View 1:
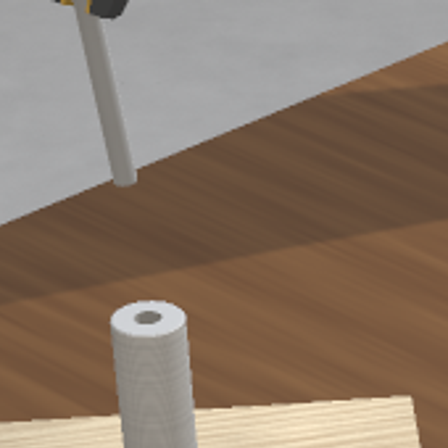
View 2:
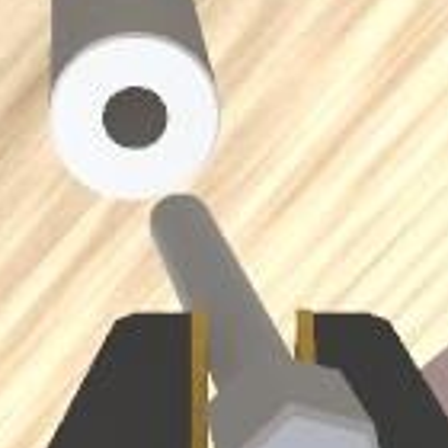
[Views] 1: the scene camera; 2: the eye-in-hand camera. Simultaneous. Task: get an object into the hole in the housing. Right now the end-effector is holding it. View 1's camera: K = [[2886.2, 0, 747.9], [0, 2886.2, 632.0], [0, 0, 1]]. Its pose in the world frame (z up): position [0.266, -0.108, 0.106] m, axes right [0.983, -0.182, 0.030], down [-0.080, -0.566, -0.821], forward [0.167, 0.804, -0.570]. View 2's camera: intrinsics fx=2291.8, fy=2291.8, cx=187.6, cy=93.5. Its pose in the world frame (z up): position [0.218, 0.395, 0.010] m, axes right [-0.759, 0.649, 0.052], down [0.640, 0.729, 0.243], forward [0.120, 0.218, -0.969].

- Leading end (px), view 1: (125, 180)
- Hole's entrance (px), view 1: (147, 317)
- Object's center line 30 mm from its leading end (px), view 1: (95, 46)
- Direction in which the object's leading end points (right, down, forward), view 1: [0.06, 0.79, 0.61]
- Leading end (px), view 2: (180, 224)
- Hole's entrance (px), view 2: (135, 118)
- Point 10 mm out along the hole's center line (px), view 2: (138, 147)
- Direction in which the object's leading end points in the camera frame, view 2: [-0.10, -0.15, 0.98]
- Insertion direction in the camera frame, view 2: [-0.05, -0.24, 0.97]
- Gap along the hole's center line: 31 mm
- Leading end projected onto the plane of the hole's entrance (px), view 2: (163, 121)
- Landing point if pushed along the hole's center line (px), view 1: (139, 313)
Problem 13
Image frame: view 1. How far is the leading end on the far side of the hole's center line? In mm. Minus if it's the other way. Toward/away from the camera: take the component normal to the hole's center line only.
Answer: 2
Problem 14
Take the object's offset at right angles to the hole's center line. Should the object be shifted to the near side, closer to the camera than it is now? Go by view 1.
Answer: Yes
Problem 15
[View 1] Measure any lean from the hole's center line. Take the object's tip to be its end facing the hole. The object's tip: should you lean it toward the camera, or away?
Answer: toward
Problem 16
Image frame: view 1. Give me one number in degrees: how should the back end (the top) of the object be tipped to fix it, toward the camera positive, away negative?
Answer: -2°
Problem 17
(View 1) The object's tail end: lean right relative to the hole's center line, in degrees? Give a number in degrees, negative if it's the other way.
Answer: -6
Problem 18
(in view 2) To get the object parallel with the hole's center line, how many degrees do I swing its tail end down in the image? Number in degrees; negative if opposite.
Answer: 5
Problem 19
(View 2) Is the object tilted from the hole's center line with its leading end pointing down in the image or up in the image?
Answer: Down
